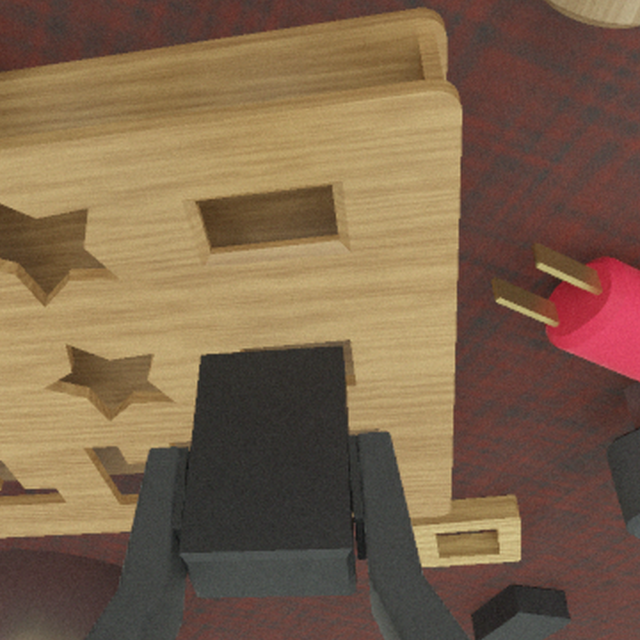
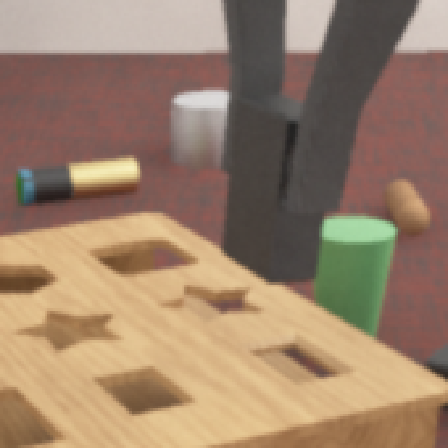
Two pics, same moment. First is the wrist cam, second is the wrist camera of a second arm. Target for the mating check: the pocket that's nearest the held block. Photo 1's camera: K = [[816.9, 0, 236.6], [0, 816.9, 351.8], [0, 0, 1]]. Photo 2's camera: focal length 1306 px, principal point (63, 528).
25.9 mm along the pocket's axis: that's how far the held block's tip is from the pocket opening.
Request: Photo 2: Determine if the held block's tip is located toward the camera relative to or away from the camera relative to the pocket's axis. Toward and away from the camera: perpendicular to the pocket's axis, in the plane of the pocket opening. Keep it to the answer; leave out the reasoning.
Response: Toward

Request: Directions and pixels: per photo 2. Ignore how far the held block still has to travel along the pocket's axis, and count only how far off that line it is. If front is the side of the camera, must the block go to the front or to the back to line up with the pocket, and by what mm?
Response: To the back, 5.6 mm.

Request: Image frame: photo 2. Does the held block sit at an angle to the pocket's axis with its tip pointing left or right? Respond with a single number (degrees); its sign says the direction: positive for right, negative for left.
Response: -4

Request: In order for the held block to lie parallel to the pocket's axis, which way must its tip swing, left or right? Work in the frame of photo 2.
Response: Right
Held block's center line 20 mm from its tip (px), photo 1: (273, 466)
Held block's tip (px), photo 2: (267, 268)
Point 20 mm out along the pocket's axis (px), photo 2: (300, 284)
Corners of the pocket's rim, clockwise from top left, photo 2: (248, 345), (293, 336), (346, 370), (298, 380)
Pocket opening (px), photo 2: (296, 357)
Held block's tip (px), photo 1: (275, 371)
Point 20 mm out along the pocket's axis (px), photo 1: (266, 308)

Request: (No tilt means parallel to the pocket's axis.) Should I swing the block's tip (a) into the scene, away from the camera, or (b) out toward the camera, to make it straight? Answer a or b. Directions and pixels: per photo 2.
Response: a

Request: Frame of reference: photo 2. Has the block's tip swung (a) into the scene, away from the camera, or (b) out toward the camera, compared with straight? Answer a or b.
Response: b
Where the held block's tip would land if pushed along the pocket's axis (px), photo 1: (277, 265)
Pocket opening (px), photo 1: (268, 227)

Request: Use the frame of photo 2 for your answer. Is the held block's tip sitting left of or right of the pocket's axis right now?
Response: Left

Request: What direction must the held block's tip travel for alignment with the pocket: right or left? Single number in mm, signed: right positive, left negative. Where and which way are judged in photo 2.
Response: 8.6
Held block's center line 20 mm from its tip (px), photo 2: (276, 188)
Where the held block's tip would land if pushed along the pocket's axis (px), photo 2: (262, 365)
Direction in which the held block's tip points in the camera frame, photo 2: [-0.04, 0.87, 0.49]
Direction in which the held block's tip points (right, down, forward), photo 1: [0.05, -0.74, 0.67]

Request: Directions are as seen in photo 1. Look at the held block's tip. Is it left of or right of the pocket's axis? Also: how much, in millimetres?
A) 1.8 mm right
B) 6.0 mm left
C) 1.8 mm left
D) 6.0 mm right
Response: A

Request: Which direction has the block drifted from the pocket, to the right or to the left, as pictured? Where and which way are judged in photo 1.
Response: It has drifted to the right.
